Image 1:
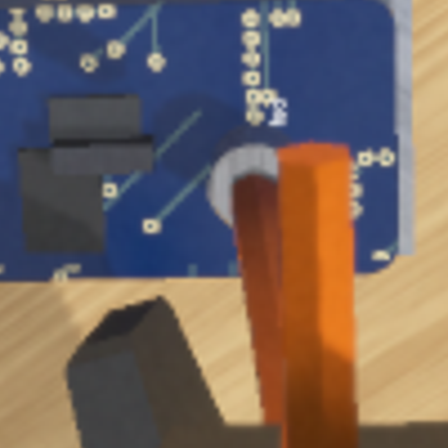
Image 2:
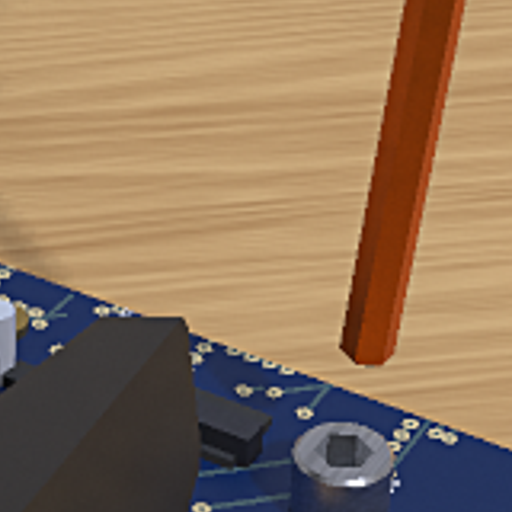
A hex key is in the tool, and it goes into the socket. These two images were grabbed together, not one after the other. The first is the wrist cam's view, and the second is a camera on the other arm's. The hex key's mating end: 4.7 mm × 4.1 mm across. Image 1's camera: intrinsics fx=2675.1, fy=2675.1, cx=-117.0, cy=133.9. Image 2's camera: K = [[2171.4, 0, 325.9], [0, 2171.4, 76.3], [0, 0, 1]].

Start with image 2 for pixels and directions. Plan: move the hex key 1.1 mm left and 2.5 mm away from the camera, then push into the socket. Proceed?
No. That move goes the wrong way. Swing the hex key's rear end 5 degrees left, pivoting on its leading end. Move the hex key 1.1 mm left and 2.5 mm towards the camera. Then slide it straight in.
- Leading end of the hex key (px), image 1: [253, 195]
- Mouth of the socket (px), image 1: [255, 190]
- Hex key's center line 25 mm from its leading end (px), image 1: [270, 290]
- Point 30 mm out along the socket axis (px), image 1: [251, 319]
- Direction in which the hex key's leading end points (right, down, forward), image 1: [0.08, -0.28, 0.96]
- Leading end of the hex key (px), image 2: [366, 353]
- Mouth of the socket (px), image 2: [344, 450]
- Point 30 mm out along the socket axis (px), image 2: [372, 143]
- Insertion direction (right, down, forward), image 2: [-0.07, 0.88, 0.47]
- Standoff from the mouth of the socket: 8.4 mm
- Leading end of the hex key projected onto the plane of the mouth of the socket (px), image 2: [358, 433]
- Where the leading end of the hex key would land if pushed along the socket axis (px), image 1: [254, 163]

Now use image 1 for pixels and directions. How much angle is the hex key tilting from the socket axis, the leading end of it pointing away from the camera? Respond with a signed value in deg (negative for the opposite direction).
+3

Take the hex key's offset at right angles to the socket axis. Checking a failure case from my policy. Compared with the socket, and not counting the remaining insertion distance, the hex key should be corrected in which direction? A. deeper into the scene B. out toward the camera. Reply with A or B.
A
